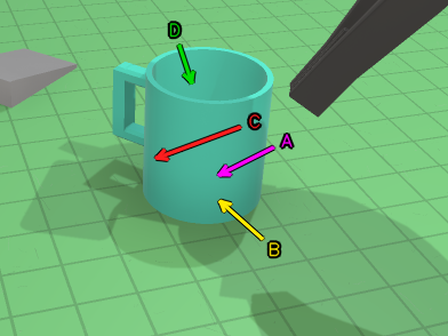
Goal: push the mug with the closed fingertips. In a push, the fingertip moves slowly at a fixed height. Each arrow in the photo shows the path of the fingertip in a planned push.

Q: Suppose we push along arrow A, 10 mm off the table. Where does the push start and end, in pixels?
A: From (272, 147) to (219, 174)

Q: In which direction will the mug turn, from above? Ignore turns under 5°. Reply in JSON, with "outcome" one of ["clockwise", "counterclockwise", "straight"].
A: {"outcome": "clockwise"}
